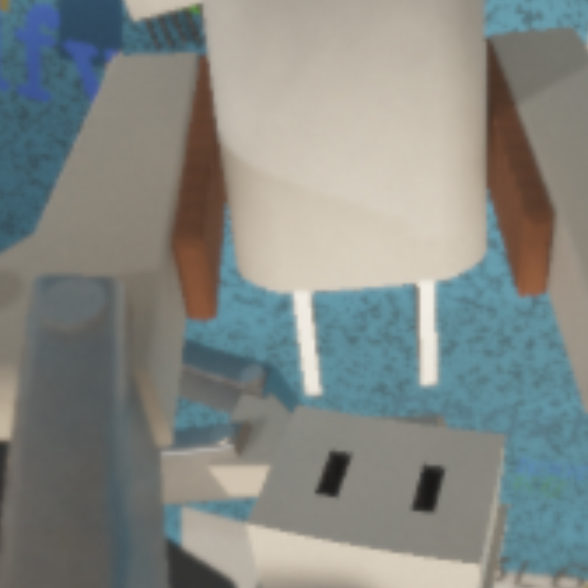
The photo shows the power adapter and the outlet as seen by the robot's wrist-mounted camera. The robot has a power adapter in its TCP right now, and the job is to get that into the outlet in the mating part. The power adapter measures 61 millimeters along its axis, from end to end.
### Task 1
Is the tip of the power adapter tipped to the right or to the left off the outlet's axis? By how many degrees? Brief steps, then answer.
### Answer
Tip at [369, 373]
30 mm back along its center line: [353, 145]
If it were straight, that would be at [357, 162]
The difference has a component of 3.9 px to the left
At about 10.45 px/mm, that's 3.9 / 10.45 = 0.4 mm
Its back end leans asin(0.4 / 30) = 1° that way, so its tip points to the right
Answer: right, 1°
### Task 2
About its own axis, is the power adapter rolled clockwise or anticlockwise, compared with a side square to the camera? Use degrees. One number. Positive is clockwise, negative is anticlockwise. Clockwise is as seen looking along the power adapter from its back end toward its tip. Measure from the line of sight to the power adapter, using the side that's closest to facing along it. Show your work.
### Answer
Across its tip, its midline runs from [306, 377] to [432, 367]
Square to the camera, that would run from [306, 377] to [432, 368]
So it's rolled about 1° anticlockwise
Answer: -1
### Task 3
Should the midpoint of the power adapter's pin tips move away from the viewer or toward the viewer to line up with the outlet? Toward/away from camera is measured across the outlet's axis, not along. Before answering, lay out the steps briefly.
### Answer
Tip at [369, 373], outlet at [381, 481]
Gap along the axis ≈ 24.6 mm
Pushed straight in, it lands at [376, 491]
Its miss has a component of 10.3 px toward the viewer
Scale that way ≈ 5.9 px/mm
Offset = 10.3 / 5.9 = 1.7 mm
Answer: away
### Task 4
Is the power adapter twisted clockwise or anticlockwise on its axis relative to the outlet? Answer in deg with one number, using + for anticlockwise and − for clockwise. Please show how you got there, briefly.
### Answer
Across its tip, its midline runs from [306, 377] to [432, 367]
Matched to the outlet, that would run from [309, 365] to [431, 380]
So it's rolled about 18° anticlockwise
Answer: 18
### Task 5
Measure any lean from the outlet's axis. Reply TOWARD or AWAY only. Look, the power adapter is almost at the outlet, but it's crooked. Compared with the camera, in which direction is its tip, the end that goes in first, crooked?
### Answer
TOWARD
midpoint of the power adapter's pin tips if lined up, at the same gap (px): [375, 362]
